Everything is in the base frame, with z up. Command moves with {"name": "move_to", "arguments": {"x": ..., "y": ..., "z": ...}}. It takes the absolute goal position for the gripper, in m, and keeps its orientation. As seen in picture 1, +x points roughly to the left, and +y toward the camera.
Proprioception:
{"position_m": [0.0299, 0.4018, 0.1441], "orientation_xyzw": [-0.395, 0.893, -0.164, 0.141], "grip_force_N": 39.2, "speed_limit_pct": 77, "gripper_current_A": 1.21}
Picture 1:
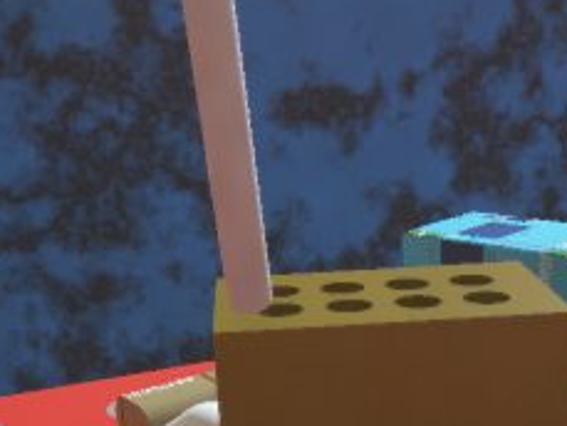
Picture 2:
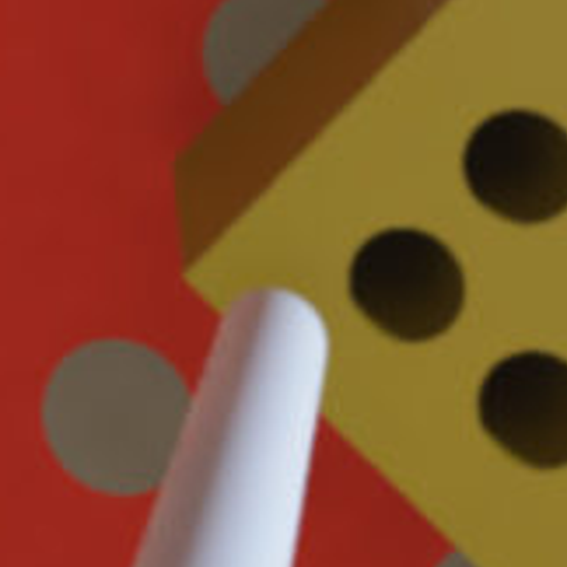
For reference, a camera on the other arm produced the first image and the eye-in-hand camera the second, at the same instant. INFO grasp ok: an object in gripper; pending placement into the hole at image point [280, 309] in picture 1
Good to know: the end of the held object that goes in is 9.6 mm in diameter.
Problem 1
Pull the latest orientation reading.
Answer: [-0.395, 0.893, -0.164, 0.141]
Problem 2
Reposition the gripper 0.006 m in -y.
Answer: {"name": "move_to", "arguments": {"x": 0.0299, "y": 0.3958, "z": 0.1441}}
